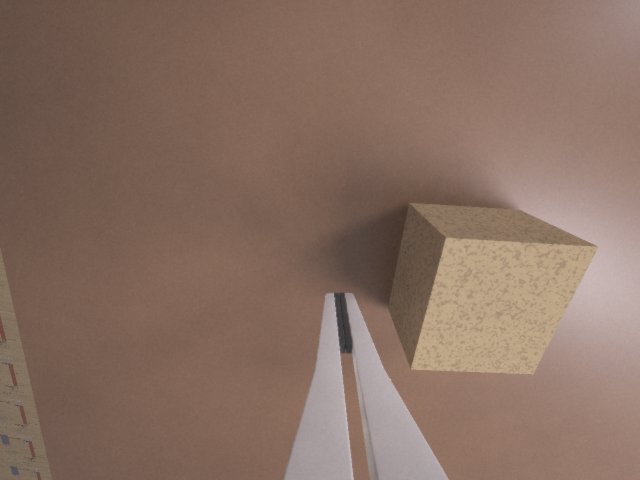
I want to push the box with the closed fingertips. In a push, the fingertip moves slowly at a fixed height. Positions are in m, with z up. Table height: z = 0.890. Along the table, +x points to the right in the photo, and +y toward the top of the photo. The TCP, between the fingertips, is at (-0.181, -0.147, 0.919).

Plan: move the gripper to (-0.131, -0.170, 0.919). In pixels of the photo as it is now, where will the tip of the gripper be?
(434, 332)

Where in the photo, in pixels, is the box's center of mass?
(468, 284)

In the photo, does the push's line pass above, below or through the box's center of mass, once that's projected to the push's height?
Below it

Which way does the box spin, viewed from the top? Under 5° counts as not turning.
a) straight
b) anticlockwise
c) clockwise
b

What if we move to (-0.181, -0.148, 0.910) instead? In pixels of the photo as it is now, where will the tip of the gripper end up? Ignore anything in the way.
(337, 287)

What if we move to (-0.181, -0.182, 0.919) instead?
(337, 352)

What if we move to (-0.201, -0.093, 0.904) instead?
(296, 177)

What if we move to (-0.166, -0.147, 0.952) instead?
(386, 348)

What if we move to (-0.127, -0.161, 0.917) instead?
(445, 316)
